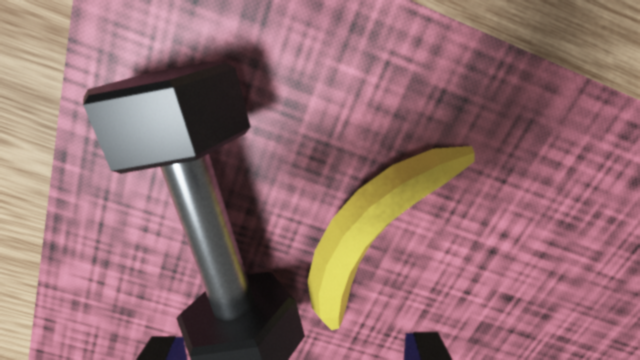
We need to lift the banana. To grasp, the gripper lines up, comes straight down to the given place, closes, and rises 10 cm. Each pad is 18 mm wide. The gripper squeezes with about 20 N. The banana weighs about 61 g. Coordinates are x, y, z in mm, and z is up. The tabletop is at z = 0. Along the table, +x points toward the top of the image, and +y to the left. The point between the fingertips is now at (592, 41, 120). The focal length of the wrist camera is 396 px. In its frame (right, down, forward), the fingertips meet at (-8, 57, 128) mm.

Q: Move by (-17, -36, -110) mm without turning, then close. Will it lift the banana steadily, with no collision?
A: Yes

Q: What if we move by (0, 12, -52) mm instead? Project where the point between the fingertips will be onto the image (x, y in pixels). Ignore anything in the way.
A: (275, 260)

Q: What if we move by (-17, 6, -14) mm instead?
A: (284, 358)

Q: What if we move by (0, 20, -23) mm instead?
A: (246, 306)
